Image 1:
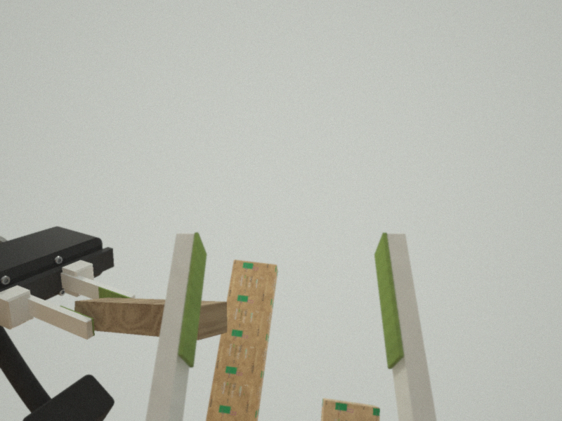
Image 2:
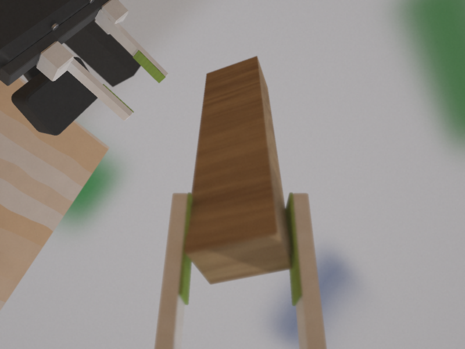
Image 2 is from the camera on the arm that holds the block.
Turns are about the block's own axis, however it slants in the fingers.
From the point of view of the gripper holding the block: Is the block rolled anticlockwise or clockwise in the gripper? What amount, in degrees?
Anticlockwise, 19°

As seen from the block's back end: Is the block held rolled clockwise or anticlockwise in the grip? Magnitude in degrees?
Anticlockwise, 19°
